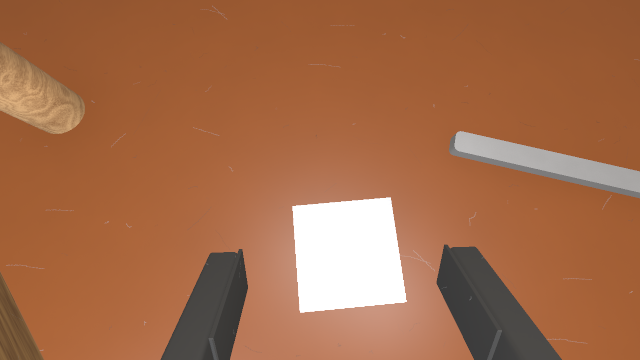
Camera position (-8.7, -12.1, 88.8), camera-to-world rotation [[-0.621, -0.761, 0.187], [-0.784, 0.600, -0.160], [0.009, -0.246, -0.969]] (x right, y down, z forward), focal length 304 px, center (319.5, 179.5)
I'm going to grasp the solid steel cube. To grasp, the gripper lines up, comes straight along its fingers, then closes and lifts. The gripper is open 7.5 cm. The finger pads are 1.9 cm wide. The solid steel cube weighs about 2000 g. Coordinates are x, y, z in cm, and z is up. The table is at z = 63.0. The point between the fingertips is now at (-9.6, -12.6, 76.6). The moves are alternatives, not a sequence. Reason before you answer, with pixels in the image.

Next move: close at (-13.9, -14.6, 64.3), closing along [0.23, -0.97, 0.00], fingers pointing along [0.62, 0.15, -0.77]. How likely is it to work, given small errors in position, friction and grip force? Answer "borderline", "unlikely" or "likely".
Open fingertips: (356, 333) and (413, 250)
Their height above the table: 1.3 cm
Way in: clear.
The fingers overlap it by 1.3 cm from their tips.
They meet a corner or a slope.
That's too steep for friction to hold.
Answer: unlikely

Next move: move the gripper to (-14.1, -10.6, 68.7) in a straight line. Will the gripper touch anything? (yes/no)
Path of the gripper's tip: (343, 266) to (353, 344)
Height above the table: 13.6 cm to 5.7 cm
Nothing is in the way.
Answer: no
